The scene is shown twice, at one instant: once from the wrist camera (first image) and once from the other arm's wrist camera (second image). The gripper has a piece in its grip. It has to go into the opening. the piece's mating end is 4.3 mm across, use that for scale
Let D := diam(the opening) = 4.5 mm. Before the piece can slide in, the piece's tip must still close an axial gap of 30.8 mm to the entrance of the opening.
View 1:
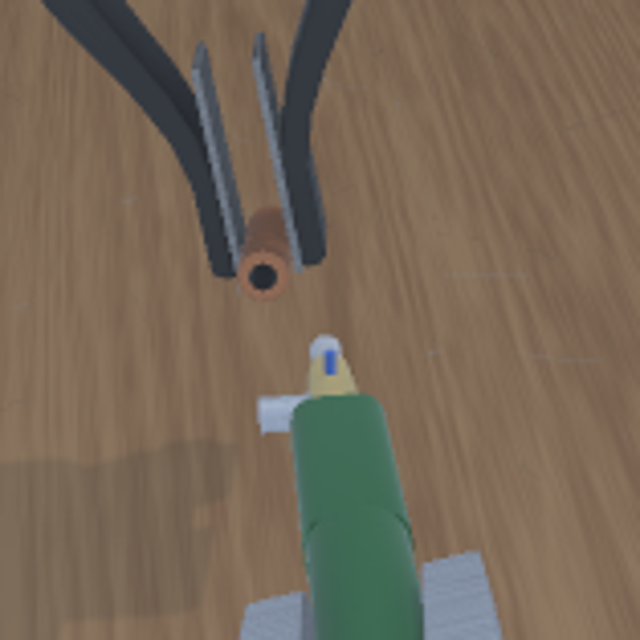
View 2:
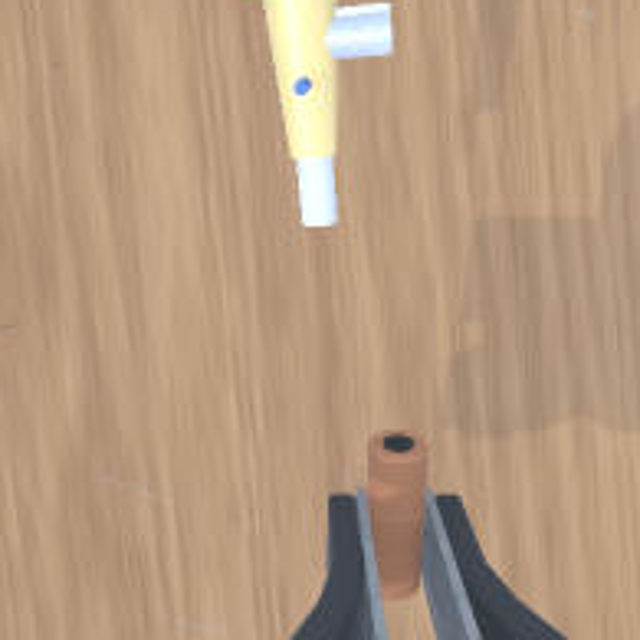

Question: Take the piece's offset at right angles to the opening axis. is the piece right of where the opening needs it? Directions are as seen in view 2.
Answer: no

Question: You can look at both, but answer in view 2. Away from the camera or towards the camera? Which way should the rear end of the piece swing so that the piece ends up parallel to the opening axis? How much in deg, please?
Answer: away, 1°

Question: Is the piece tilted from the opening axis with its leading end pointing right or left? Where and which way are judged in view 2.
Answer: right

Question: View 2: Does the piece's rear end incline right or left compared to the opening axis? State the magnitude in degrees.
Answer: left, 5°
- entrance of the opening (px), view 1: (263, 277)
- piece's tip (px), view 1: (325, 349)
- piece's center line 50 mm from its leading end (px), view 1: (352, 513)
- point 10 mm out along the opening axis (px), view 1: (259, 300)
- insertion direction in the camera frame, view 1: [-0.01, -0.34, 0.94]
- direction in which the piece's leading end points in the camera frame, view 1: [-0.09, -0.32, 0.94]
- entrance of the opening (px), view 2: (398, 443)
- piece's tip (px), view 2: (320, 222)
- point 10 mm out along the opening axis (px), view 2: (401, 377)
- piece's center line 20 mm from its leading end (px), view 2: (304, 48)
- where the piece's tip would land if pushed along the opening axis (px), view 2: (320, 439)
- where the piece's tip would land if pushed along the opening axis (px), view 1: (330, 273)
